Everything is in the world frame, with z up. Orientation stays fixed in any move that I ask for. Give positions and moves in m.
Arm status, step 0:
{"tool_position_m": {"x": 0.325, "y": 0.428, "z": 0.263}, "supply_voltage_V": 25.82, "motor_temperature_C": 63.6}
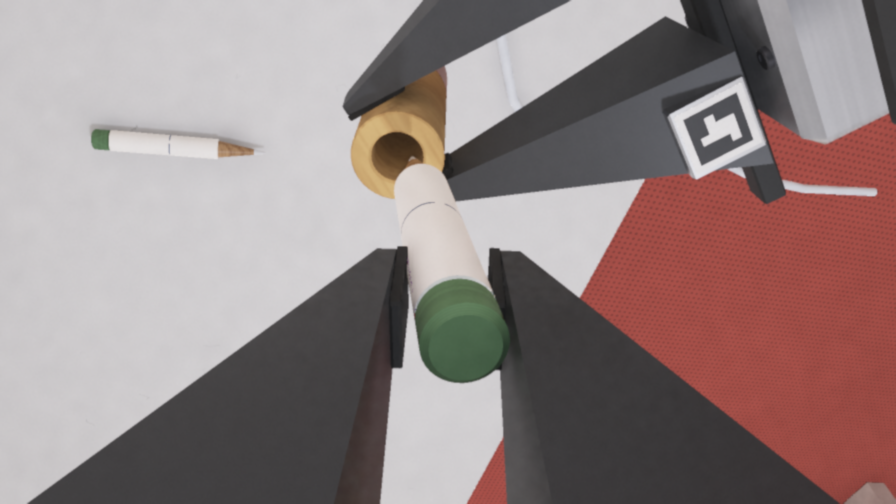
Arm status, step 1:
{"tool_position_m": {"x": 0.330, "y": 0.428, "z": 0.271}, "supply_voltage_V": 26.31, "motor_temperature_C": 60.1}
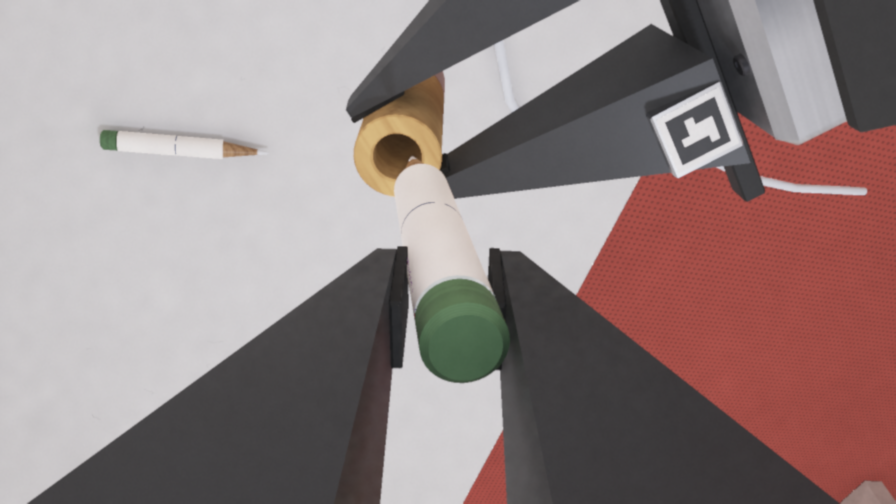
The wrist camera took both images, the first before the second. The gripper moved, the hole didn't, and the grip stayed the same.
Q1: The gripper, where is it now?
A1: {"x": 0.330, "y": 0.428, "z": 0.271}

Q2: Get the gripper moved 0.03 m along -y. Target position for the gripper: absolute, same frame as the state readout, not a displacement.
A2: {"x": 0.330, "y": 0.398, "z": 0.271}
